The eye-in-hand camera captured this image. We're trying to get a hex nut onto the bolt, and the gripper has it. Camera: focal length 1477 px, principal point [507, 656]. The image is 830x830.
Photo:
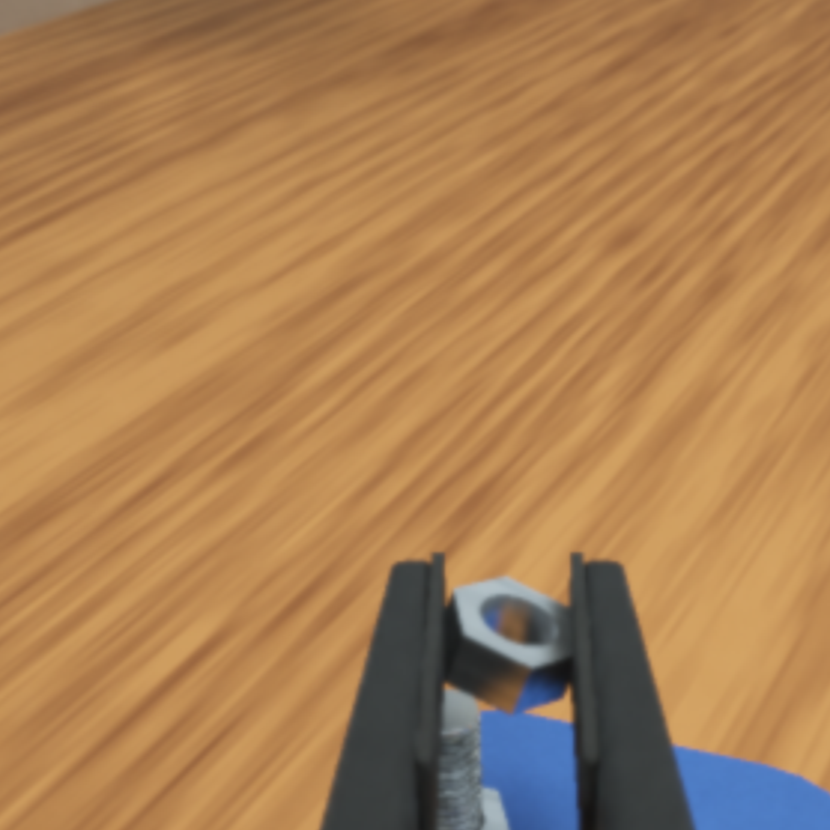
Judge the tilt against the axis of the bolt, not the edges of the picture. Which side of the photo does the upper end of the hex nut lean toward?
The right.
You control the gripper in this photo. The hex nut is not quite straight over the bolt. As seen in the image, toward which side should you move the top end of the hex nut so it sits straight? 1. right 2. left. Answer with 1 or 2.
2
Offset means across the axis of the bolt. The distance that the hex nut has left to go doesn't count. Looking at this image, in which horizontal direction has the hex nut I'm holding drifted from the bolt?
To the right.
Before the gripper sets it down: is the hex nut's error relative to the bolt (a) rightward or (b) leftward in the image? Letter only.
a
